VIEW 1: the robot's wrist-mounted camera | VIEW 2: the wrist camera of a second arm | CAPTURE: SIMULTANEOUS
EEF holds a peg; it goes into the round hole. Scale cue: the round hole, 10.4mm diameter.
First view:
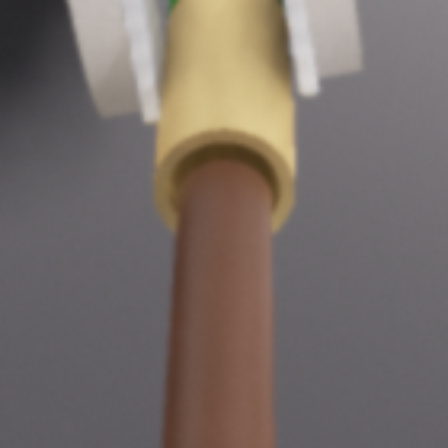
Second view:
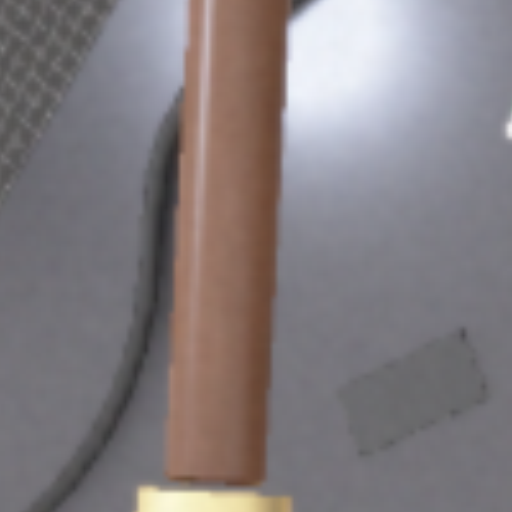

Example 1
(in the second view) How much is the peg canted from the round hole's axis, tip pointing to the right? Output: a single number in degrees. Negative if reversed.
0
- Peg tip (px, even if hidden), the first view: [224, 198]
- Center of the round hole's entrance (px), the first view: [224, 190]
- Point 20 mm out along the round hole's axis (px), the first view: [220, 314]
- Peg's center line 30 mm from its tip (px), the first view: [219, 394]
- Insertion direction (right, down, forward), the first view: [0.05, -0.57, 0.82]
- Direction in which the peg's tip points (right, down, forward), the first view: [0.05, -0.57, 0.82]
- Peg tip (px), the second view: [214, 484]
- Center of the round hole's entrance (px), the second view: [214, 493]
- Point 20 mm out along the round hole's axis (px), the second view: [226, 256]
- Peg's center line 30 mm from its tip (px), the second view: [233, 127]
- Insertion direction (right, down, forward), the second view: [-0.05, 0.99, 0.09]
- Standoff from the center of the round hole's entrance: 0.8 mm
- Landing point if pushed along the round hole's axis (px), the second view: [214, 493]
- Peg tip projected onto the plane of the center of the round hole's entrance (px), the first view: [224, 193]
